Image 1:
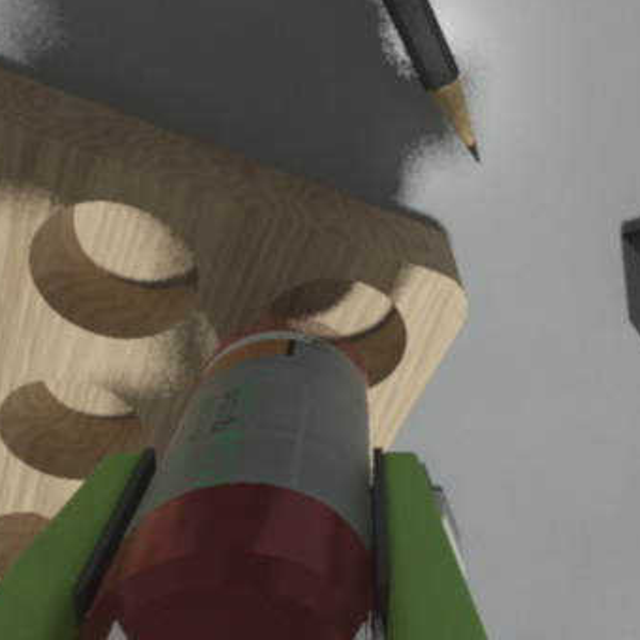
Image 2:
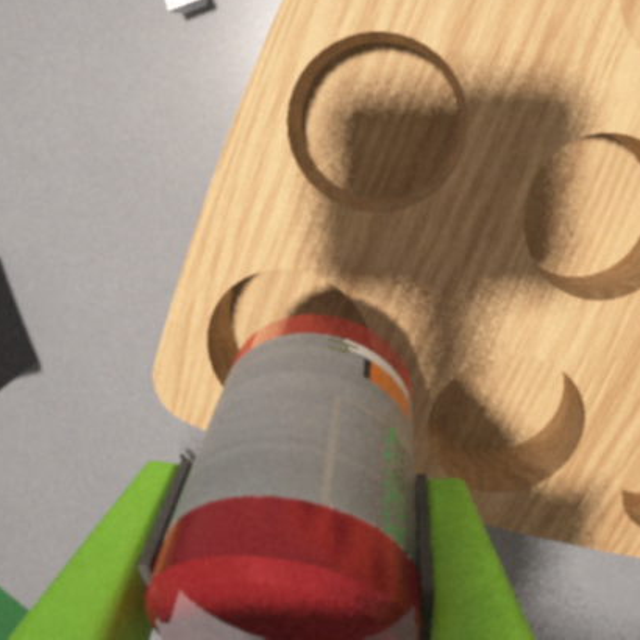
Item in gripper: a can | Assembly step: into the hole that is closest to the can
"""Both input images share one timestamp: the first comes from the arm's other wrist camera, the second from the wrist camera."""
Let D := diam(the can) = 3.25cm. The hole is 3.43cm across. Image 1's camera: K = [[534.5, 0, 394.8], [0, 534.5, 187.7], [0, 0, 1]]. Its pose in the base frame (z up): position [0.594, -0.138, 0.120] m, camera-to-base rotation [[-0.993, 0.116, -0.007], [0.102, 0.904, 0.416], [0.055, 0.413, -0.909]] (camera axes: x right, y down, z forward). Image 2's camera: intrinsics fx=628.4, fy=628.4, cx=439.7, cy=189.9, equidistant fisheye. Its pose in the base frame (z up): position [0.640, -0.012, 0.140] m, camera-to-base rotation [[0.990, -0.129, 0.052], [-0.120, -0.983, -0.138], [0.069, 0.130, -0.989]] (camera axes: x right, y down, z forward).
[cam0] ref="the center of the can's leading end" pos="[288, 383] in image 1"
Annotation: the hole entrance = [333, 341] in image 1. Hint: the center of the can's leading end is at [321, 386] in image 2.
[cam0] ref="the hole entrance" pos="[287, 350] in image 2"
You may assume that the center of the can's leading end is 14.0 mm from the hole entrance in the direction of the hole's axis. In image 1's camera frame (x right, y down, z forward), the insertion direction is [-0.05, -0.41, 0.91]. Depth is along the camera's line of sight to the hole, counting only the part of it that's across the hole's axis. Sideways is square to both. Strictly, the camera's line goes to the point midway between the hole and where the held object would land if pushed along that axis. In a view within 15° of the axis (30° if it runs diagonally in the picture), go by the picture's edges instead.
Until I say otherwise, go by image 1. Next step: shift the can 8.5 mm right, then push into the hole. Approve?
Not yet. Tilt the can's back end 10° away from the camera, pivoting on its leading end. Then make that move, and slide it straight in.
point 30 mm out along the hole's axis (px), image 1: [324, 453]
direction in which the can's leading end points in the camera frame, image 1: [-0.07, -0.24, 0.97]
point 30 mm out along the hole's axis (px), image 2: [258, 420]
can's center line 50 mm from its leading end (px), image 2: [283, 620]
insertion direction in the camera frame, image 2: [-0.07, -0.13, 0.99]
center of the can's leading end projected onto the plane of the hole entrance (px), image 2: [329, 357]
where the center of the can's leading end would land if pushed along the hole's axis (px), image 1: [296, 337]
